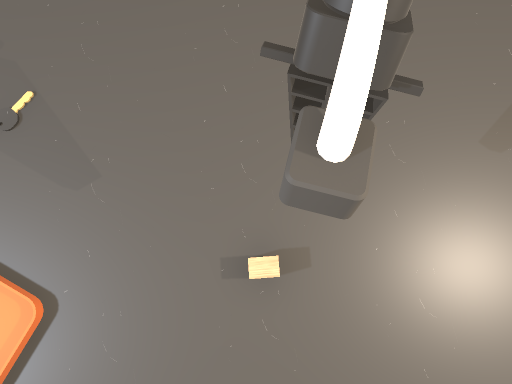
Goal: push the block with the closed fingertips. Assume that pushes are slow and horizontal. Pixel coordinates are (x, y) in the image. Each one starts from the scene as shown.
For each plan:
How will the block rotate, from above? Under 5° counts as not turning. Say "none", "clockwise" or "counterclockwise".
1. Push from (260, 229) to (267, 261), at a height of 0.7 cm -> clockwise
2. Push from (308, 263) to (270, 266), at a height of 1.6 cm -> none
